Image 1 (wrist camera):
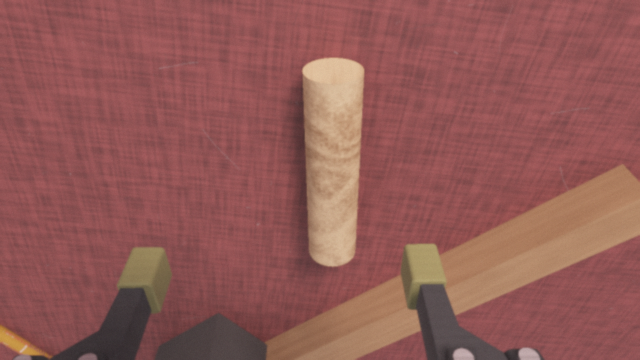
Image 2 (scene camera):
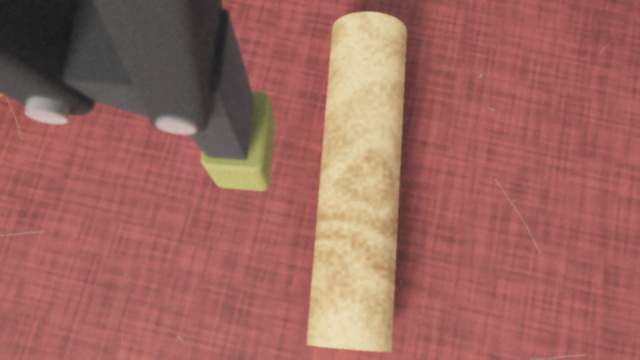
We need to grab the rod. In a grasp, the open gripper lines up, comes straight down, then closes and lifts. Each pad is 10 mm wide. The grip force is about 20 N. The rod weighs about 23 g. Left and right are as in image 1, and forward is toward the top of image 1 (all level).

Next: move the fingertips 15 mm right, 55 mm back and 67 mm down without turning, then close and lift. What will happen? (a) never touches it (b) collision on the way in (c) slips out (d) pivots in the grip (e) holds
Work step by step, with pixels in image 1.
Open fingertips: [255, 235] and [399, 234]
Their height above the table: 7 mm
Way in: clear.
The fingers overlap it by 15 mm from their tips.
Width at the pads: 22 mm
Once gripped, the pads press on it head-on.
Weight: about 23 g
Center of mass: [332, 172], 41 mm horizontally from the middle of where it's gripped
The pads can hold that.
Answer: e

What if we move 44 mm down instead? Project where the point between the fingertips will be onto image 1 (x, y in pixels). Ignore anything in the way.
[291, 174]

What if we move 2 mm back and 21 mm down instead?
[287, 220]
